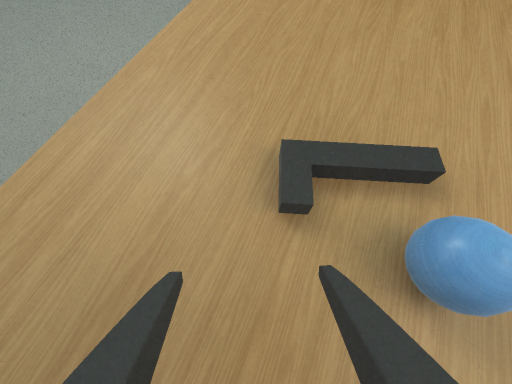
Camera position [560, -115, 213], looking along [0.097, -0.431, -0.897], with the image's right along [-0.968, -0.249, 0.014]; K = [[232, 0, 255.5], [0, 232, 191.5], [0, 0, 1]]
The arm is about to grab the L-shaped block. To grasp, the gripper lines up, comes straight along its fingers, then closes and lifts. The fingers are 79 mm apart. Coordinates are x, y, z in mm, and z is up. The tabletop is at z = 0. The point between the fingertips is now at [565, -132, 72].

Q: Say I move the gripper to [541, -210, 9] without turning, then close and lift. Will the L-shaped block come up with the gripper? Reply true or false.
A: true

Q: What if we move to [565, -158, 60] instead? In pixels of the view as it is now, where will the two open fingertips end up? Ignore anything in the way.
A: [202, 238] and [319, 233]

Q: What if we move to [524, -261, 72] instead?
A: [293, 123] and [390, 121]
